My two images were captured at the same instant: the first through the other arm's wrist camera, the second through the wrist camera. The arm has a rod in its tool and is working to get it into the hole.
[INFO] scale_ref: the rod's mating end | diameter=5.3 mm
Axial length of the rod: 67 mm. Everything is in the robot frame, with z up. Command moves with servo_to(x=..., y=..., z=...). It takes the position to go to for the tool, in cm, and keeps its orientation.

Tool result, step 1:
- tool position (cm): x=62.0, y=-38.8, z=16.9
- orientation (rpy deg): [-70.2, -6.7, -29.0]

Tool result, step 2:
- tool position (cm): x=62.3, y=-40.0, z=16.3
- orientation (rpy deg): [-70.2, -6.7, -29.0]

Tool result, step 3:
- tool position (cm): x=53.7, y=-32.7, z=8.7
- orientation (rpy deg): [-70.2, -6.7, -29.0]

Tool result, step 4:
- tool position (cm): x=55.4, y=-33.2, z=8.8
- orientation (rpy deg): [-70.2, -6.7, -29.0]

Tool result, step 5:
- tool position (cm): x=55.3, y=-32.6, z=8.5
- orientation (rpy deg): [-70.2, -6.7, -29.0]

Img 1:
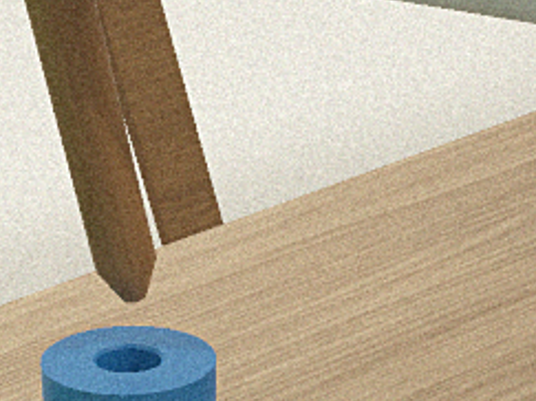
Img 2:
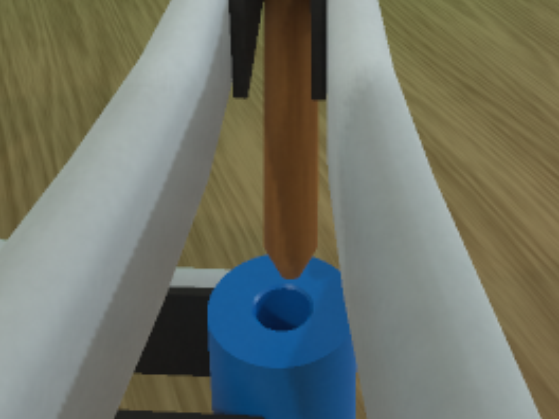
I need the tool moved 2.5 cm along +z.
servo_to(x=55.3, y=-32.6, z=11.0)
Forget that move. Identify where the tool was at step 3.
x=53.7, y=-32.7, z=8.7
